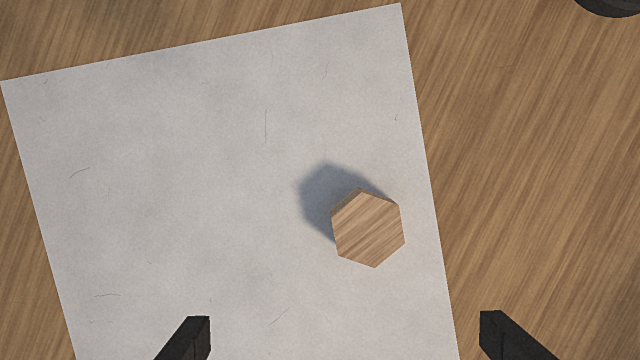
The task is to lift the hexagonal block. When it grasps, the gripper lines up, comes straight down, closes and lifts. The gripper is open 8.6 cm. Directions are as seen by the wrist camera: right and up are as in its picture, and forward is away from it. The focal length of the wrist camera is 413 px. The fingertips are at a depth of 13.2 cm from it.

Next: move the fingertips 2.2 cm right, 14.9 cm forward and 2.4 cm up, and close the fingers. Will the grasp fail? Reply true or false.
false
